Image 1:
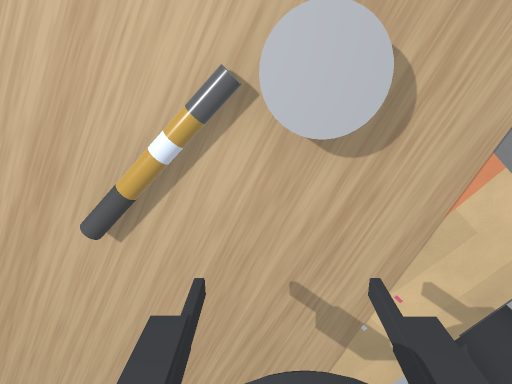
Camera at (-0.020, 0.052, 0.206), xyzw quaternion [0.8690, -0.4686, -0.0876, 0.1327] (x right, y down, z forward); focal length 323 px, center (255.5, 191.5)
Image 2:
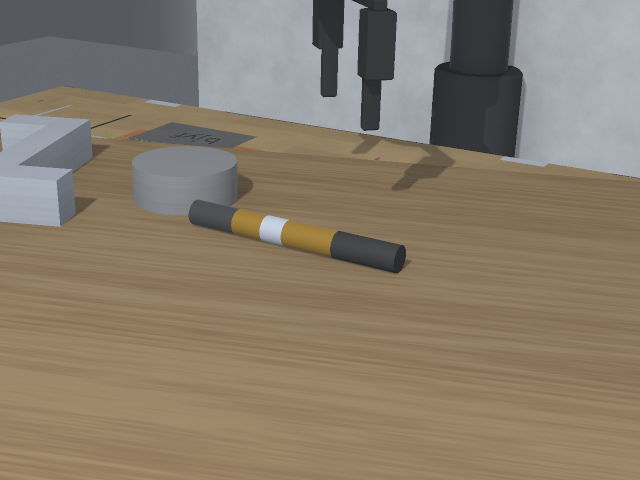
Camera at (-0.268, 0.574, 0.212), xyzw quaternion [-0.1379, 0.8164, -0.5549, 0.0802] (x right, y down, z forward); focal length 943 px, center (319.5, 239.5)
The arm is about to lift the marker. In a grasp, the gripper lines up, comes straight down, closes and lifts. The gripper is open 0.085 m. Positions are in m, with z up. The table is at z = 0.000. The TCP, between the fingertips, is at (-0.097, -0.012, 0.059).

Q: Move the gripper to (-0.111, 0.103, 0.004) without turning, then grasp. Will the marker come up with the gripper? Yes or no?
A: Yes
